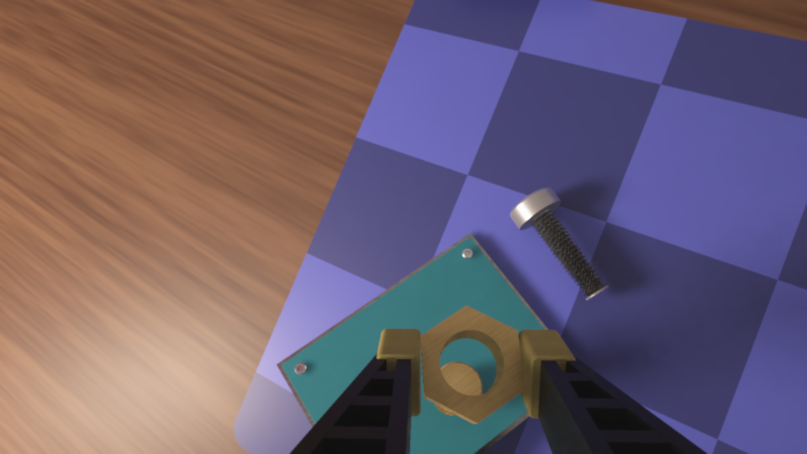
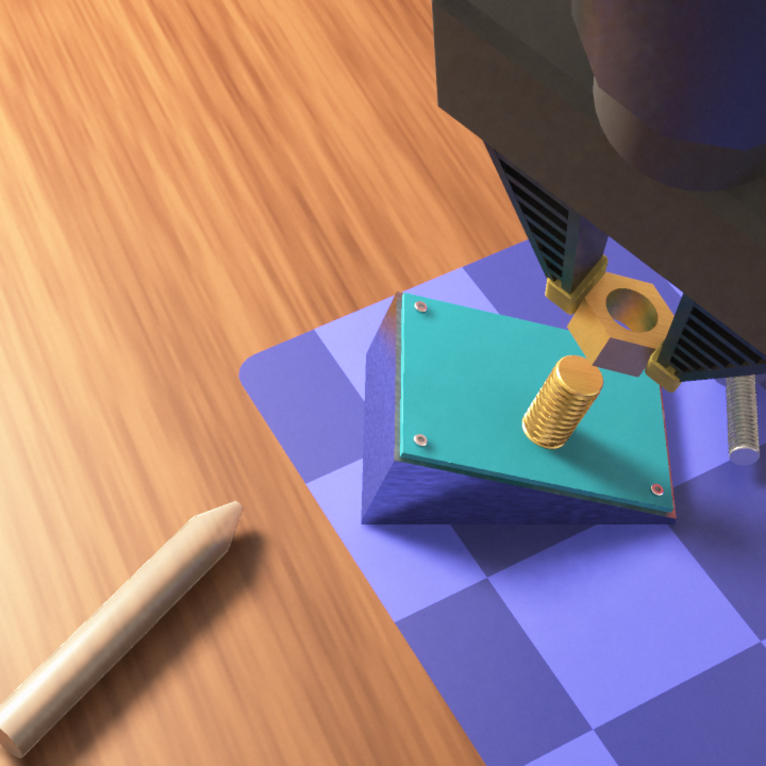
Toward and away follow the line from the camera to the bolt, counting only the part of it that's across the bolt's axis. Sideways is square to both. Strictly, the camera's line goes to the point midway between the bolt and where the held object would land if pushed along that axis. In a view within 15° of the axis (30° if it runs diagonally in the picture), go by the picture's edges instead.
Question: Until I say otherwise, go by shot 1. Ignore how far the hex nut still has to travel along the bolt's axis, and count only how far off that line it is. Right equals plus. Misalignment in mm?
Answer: 1.8 mm
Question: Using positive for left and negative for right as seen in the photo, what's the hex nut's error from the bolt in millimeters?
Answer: -1.8 mm
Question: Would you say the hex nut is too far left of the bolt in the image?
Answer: No
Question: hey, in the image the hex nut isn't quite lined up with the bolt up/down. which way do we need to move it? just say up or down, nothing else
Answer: down
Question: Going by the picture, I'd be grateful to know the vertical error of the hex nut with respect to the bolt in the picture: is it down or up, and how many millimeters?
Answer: Up, 4.1 mm
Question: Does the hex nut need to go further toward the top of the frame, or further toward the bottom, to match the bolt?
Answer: Further toward the bottom
